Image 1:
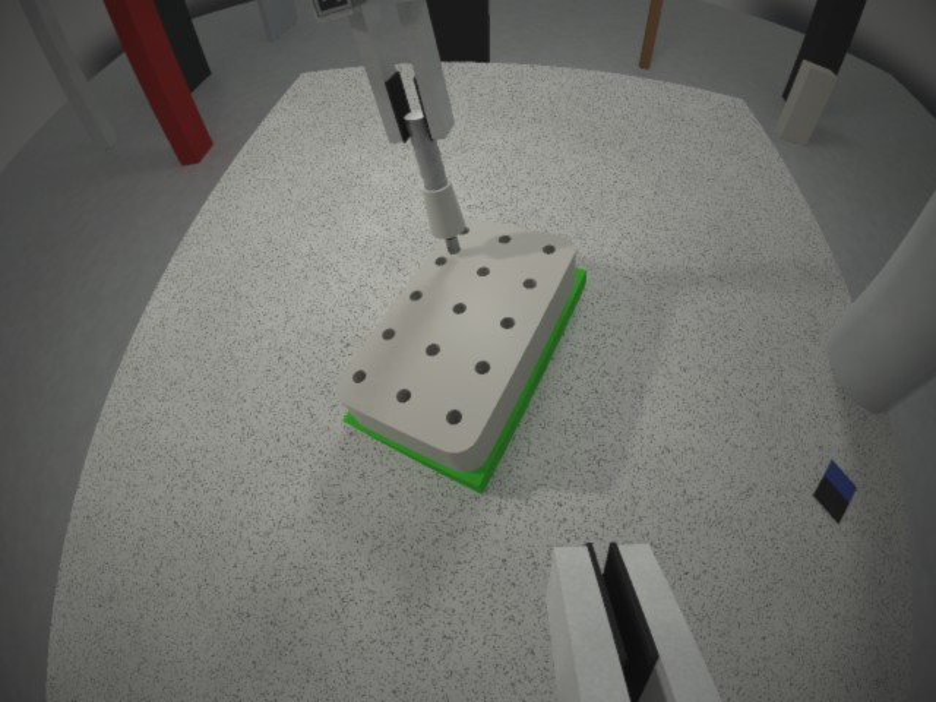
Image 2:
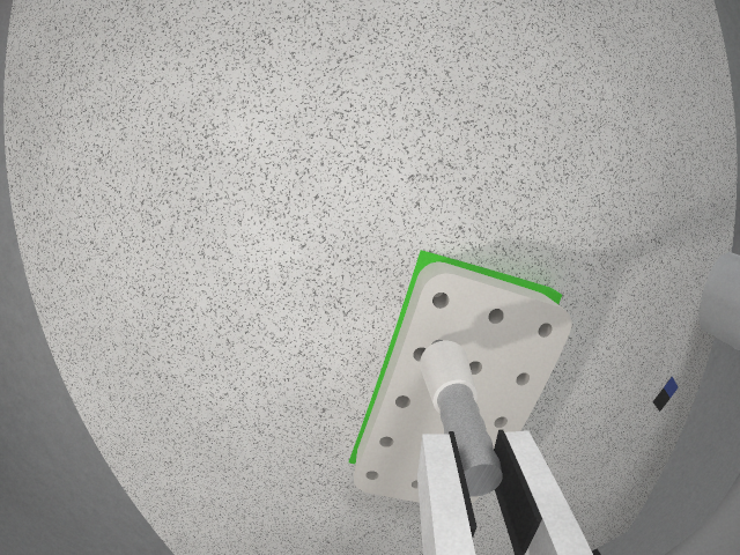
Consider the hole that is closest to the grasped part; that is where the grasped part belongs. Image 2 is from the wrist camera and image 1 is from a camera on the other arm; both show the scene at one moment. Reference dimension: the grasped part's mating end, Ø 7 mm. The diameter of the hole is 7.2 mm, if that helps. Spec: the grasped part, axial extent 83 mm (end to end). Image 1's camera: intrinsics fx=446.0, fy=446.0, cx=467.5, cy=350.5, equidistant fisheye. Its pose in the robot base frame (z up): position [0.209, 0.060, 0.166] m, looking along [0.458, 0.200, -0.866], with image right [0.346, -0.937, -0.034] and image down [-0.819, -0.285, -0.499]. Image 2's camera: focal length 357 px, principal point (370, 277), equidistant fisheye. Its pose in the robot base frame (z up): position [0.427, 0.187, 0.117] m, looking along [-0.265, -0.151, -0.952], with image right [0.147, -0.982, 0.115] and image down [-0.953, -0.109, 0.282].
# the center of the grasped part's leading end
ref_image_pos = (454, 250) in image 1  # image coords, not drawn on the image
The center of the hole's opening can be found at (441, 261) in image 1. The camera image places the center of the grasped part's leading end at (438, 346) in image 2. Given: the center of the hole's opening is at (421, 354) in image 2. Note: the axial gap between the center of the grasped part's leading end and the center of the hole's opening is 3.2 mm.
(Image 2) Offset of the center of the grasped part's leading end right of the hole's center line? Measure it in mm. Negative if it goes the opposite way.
+8.4
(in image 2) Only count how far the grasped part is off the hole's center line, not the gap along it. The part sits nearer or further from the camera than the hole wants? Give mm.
Nearer, 3.3 mm.
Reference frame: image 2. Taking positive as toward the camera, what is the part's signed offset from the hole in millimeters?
+3.3 mm
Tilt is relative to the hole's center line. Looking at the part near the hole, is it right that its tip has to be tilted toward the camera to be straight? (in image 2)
Yes
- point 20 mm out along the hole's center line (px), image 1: (432, 234)
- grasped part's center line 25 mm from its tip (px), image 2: (446, 372)
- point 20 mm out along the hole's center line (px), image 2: (425, 376)
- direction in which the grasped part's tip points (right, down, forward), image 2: [0.05, -0.21, 0.98]
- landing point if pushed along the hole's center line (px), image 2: (437, 343)
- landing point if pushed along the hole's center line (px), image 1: (455, 254)
